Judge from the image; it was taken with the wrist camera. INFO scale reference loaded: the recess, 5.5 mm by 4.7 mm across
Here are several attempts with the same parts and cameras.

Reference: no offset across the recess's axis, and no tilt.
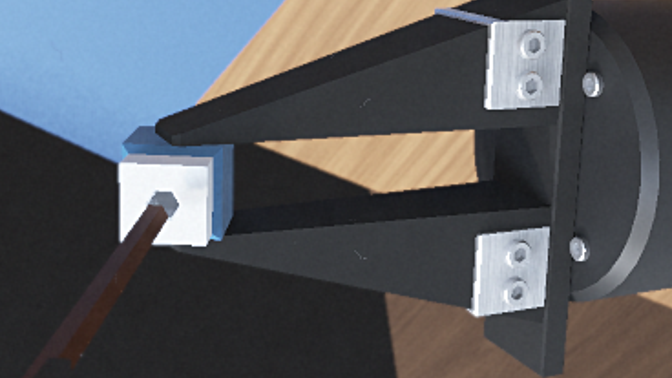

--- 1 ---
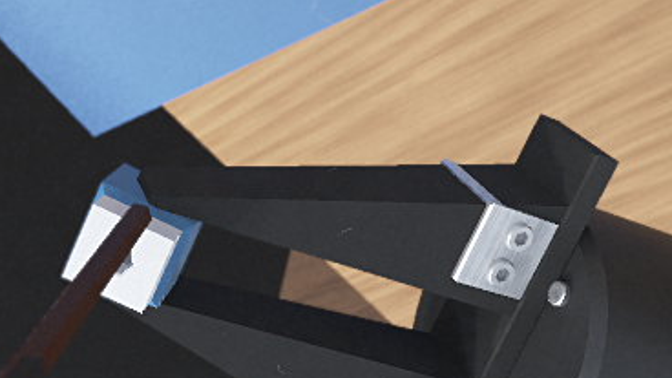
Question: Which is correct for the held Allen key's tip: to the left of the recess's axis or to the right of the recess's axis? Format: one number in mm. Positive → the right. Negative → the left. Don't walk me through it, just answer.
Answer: 4.5
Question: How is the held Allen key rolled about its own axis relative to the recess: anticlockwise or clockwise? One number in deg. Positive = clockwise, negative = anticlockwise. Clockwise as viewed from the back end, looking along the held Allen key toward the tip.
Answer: -10
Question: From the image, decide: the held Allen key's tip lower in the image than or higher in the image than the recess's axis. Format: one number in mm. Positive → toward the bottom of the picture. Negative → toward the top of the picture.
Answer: -8.3
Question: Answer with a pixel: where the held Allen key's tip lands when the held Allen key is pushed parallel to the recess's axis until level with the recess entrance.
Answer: (142, 211)
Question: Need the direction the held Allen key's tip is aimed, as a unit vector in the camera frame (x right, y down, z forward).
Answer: [0.04, -0.20, 0.98]
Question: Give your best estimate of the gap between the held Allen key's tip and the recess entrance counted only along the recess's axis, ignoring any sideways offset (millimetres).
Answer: 2.4 mm
